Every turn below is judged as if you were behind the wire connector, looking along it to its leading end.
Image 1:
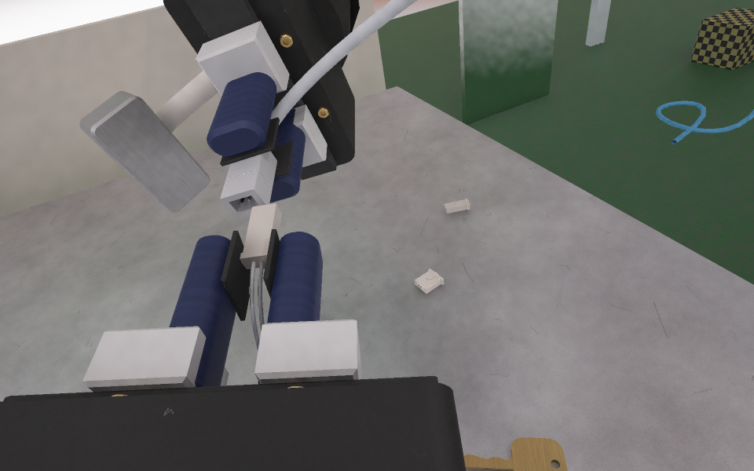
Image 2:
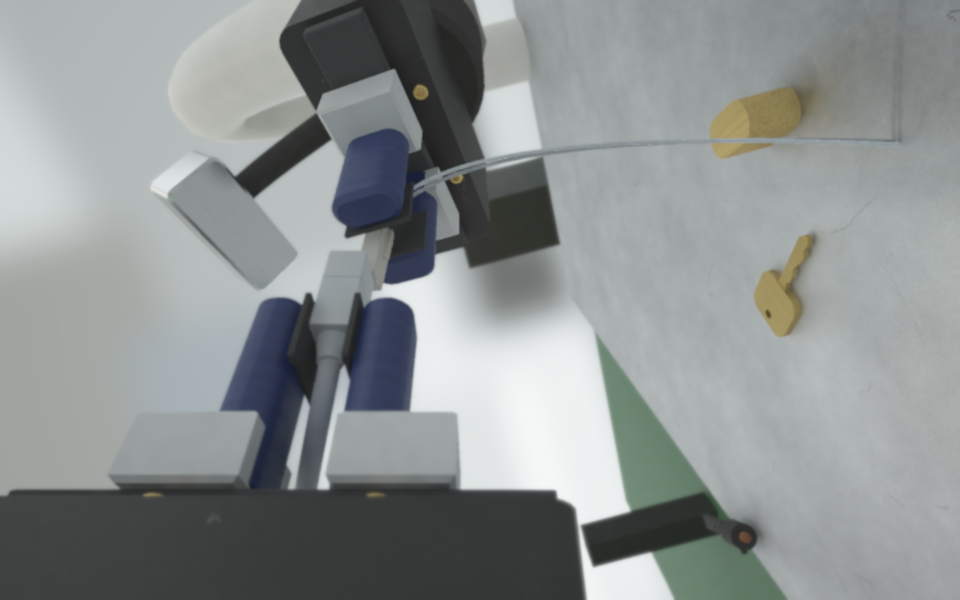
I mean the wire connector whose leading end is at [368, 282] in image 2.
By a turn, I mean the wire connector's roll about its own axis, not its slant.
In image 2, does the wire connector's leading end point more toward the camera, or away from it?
Toward

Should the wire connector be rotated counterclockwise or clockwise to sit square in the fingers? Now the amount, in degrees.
Clockwise, 9.8 deg
